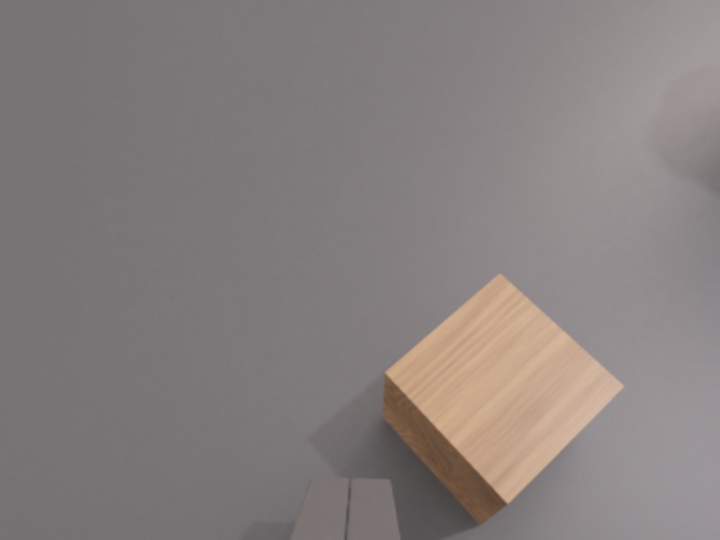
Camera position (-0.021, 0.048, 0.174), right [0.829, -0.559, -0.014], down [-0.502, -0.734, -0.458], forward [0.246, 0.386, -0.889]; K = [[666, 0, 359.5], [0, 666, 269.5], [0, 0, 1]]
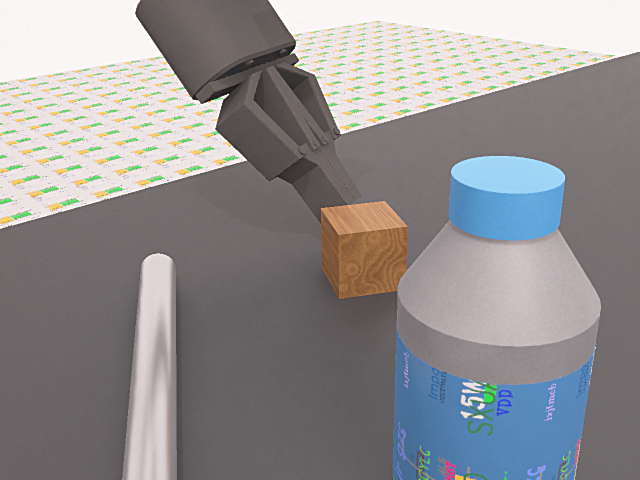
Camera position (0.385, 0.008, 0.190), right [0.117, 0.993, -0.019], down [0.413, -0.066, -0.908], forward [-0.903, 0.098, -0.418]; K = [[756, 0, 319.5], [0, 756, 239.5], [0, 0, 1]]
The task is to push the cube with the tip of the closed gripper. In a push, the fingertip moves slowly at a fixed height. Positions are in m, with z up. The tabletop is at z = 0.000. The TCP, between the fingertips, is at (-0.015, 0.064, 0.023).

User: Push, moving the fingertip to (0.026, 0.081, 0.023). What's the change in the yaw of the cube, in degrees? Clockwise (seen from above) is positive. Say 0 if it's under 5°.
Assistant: 28

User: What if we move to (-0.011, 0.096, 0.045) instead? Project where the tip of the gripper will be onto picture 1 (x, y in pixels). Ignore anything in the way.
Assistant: (277, 364)

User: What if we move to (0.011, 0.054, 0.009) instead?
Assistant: (467, 508)
